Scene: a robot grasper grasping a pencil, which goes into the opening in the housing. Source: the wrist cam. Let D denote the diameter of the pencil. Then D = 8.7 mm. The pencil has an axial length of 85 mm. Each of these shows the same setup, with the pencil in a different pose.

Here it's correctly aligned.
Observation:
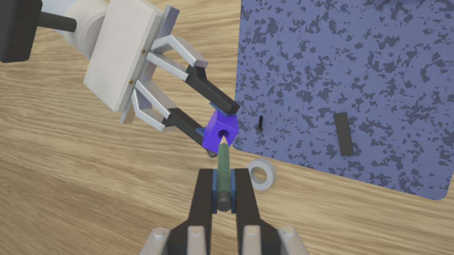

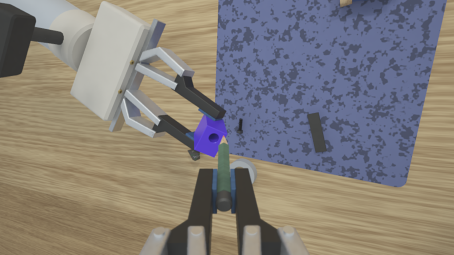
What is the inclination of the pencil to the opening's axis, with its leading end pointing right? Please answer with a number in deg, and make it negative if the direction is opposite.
5.9

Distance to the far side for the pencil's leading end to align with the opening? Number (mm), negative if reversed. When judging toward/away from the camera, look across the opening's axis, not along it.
10.6

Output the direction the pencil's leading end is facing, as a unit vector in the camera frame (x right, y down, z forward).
[-0.01, -0.39, 0.92]

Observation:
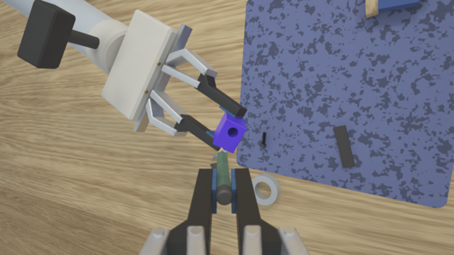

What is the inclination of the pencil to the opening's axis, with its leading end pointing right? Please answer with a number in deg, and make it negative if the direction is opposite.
-1.5

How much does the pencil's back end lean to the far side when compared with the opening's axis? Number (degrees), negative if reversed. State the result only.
-2.3

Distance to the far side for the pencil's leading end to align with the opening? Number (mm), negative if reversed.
-5.9

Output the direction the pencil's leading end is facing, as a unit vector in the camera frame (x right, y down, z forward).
[-0.04, -0.23, 0.97]

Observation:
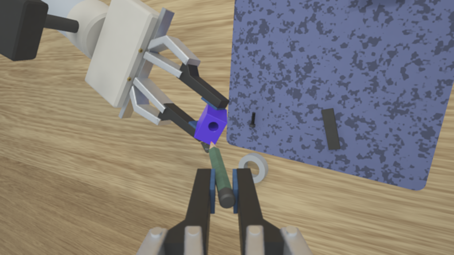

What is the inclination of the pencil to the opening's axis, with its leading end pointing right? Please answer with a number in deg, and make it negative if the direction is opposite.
-7.4

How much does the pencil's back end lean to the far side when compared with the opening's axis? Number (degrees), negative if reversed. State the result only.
-5.4

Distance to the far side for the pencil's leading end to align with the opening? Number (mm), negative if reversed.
-2.3

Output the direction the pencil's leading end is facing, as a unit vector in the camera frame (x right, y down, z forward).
[-0.15, -0.31, 0.94]

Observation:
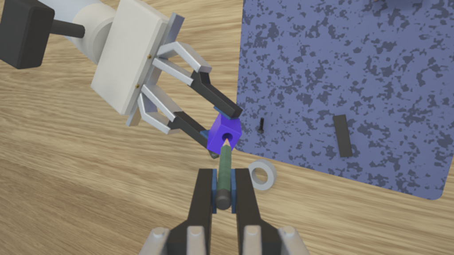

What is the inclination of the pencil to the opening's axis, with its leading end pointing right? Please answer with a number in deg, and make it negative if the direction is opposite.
2.1

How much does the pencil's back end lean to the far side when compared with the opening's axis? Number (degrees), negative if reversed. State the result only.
-2.6

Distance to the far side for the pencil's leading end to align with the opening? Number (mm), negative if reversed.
4.2

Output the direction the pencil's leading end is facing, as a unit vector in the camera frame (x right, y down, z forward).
[0.02, -0.35, 0.94]

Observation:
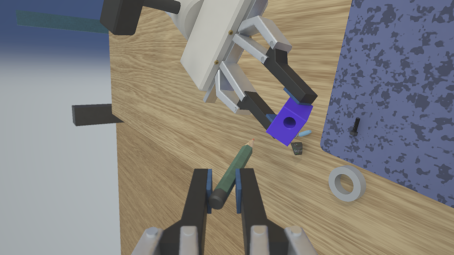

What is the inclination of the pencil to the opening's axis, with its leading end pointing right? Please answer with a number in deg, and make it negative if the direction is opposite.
-4.2

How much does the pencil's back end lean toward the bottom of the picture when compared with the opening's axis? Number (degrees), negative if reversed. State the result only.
-1.2

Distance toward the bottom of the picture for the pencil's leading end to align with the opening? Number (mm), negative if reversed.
-16.8

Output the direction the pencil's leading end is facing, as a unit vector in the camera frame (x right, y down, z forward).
[0.32, -0.36, 0.88]

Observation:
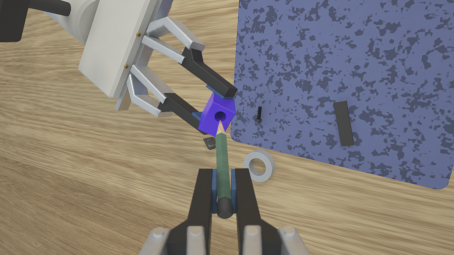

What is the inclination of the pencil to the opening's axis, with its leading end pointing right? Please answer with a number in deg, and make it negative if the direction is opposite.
-2.5

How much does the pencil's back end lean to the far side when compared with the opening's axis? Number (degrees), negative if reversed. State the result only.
13.1

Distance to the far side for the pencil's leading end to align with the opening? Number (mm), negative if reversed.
-1.7

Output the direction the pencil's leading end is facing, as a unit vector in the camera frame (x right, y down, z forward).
[-0.05, -0.59, 0.80]
